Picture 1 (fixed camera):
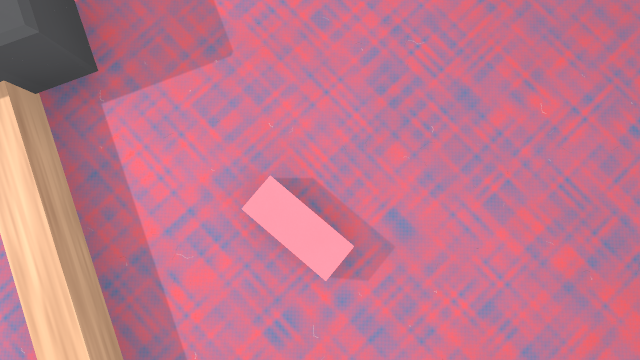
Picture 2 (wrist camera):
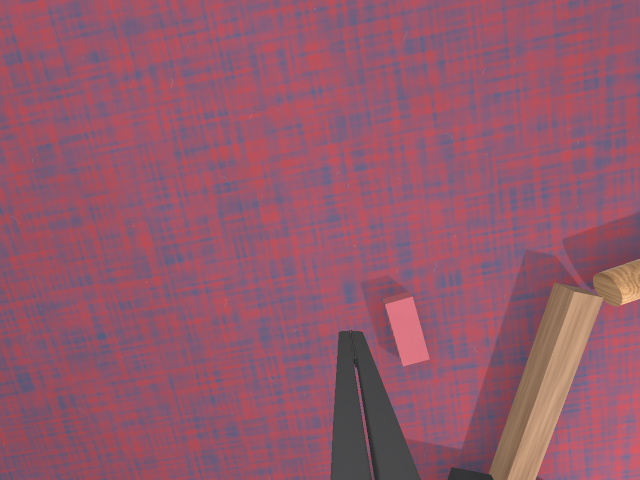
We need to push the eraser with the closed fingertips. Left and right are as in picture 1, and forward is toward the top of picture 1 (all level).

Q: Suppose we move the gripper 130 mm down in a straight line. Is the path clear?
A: No.
